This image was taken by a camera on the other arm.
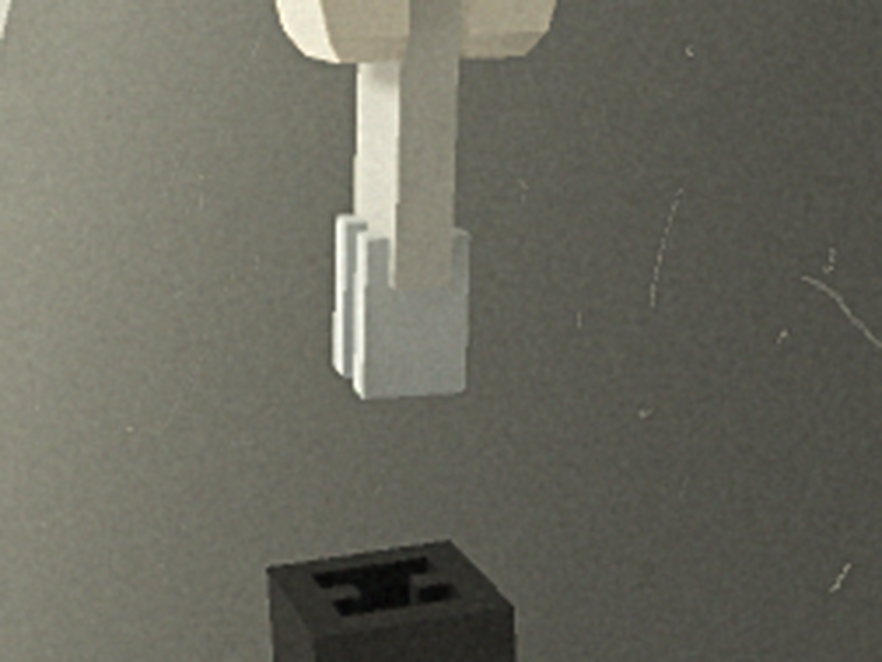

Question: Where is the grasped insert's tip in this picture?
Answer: [398, 380]

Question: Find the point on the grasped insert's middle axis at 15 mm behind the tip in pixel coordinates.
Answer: [404, 152]

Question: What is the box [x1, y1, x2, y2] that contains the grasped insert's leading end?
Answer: [336, 363, 461, 399]

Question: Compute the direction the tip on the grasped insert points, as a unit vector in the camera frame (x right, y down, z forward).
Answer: [-0.01, 0.98, 0.20]

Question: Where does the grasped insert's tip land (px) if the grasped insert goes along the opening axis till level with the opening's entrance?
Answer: [407, 529]

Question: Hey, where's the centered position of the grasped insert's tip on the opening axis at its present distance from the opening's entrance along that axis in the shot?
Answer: [375, 425]

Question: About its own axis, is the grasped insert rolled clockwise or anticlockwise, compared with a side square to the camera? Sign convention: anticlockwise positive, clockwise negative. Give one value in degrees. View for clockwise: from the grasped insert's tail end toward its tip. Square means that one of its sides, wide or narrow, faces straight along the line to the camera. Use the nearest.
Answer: 17.4

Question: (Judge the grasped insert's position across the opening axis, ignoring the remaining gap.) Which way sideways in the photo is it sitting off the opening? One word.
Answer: right

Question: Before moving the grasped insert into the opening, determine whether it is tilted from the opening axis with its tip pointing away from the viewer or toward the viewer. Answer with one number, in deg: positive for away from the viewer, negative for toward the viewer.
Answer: 1.8

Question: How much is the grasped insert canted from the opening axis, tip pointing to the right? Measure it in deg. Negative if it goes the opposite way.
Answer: -4.8

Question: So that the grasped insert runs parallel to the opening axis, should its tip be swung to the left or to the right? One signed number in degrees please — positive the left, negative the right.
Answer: -4.8

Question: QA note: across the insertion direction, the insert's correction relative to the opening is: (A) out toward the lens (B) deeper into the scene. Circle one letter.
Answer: A

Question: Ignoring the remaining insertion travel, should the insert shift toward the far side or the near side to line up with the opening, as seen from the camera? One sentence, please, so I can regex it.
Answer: It should shift toward the near side.
